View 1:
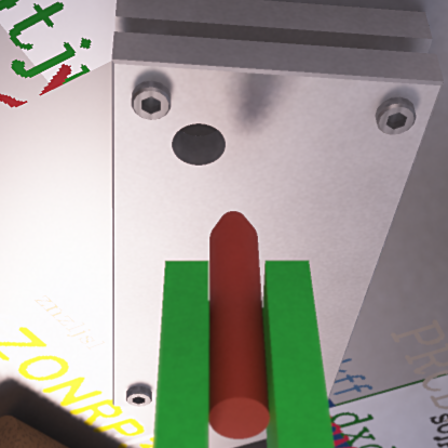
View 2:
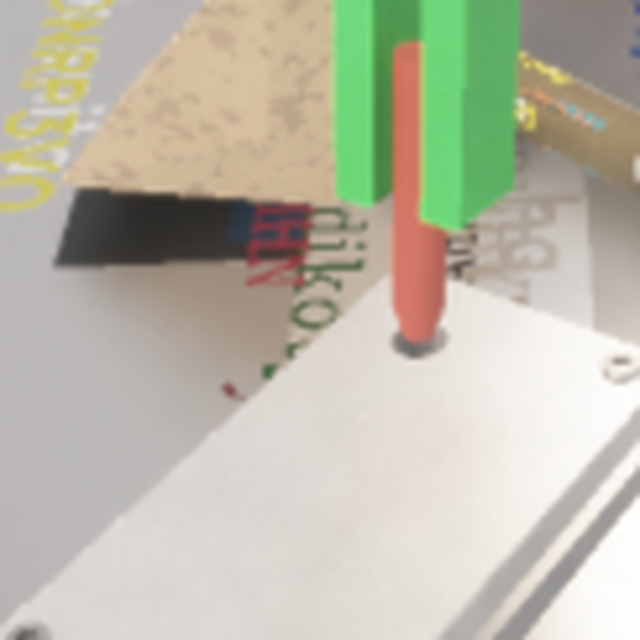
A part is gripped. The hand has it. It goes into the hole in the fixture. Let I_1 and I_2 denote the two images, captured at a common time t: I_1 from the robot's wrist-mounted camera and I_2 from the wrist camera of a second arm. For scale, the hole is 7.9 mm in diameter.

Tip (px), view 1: (233, 222)
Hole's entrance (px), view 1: (198, 145)
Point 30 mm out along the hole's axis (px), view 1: (200, 305)
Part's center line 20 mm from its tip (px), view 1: (235, 309)
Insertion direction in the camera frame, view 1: [-0.02, -0.81, 0.59]
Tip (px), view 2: (418, 334)
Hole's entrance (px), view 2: (419, 339)
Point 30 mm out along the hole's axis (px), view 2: (400, 161)
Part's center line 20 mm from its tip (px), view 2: (420, 196)
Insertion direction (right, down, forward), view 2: [0.03, 0.80, 0.59]
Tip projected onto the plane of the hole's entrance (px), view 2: (423, 382)
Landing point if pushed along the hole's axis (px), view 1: (231, 182)

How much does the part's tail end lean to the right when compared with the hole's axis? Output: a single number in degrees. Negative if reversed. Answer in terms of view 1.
-1

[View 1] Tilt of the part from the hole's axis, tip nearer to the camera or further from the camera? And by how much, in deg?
12° further

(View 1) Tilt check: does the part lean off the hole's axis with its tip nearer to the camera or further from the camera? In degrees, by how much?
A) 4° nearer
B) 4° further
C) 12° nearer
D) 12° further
D

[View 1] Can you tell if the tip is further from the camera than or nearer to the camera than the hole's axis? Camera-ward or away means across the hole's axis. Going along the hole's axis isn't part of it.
Further

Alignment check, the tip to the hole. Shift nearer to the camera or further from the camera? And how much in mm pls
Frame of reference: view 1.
7.5 mm nearer

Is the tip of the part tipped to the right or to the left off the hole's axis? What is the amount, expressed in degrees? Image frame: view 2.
6° left

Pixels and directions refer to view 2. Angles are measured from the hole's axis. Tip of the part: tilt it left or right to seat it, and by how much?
Right by 6°
